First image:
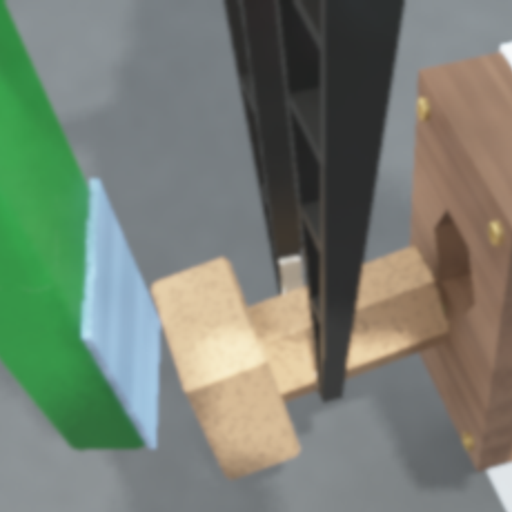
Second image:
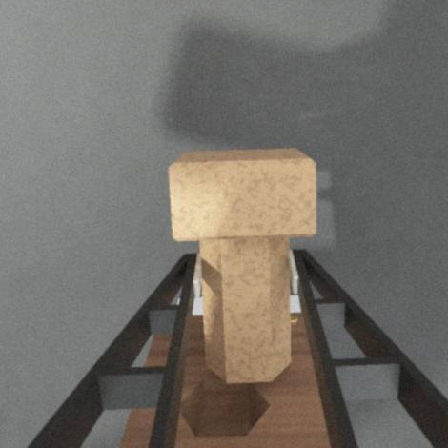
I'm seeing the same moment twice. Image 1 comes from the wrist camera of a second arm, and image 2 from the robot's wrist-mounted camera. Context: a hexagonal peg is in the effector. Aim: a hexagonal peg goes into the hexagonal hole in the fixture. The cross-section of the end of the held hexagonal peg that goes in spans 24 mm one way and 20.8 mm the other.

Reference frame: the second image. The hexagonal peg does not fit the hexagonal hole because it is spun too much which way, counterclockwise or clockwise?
counterclockwise
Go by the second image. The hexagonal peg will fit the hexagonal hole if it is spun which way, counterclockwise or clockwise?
clockwise
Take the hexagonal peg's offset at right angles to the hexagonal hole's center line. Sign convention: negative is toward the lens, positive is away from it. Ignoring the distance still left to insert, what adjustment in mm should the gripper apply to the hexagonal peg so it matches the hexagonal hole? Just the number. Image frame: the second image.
-13.9
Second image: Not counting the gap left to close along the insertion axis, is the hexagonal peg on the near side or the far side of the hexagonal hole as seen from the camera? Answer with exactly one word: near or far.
far
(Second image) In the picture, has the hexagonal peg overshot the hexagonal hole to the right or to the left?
It has overshot to the right.
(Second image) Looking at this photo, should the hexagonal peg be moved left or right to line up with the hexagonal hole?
It should be moved left.
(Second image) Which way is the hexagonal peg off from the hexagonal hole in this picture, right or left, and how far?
Right, 7.3 mm
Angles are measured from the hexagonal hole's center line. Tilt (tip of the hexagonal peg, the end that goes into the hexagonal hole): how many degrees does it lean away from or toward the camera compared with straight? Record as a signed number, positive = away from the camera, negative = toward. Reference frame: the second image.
-9°
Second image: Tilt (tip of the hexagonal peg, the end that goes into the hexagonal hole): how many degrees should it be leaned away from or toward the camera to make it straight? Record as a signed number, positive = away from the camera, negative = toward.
9°
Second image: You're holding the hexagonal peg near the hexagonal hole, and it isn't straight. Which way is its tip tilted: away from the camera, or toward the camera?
toward
